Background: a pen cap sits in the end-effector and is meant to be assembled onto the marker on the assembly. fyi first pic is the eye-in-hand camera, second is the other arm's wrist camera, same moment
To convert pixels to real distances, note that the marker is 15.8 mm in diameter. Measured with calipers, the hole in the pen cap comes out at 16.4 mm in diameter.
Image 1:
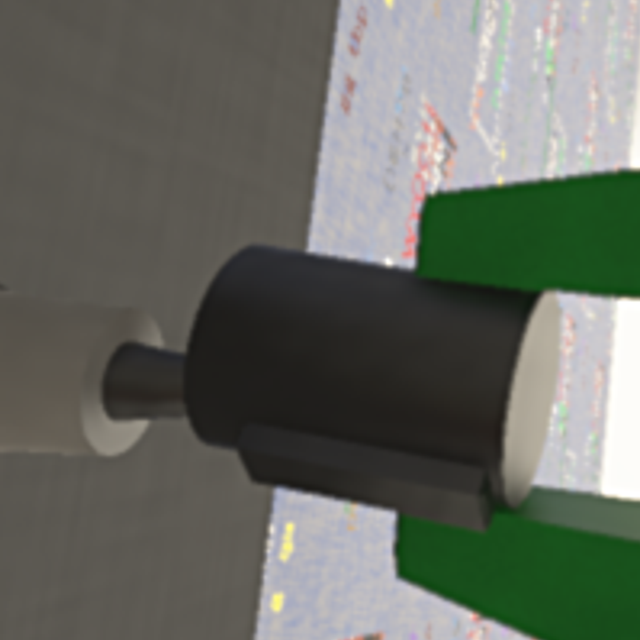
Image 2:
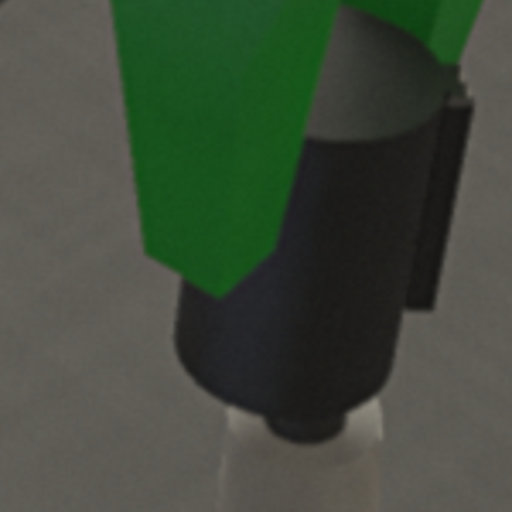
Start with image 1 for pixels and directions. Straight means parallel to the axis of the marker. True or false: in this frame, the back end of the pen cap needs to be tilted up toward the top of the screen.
True

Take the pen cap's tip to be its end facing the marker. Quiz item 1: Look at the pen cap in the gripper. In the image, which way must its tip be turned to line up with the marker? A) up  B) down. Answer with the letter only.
B

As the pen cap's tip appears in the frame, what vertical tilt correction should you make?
Tip tilted down

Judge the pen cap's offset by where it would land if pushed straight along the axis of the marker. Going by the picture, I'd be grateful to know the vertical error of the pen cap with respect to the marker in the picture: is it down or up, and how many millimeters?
Up, 4.5 mm
